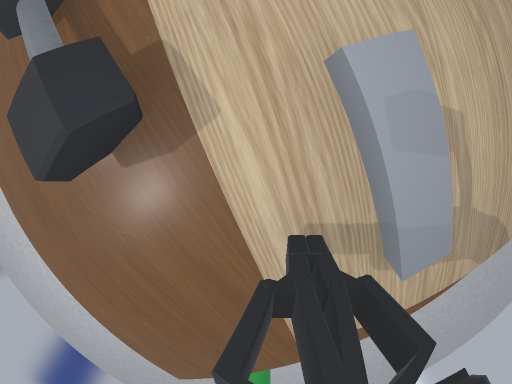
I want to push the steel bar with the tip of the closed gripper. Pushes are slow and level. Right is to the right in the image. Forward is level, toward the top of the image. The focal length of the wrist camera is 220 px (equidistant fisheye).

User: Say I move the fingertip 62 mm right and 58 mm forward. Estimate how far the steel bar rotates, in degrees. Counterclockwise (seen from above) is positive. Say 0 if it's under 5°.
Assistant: 0

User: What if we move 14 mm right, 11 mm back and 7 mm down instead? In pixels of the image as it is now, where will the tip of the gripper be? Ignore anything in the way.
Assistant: [320, 255]

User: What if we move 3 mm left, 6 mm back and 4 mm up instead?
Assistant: [299, 262]
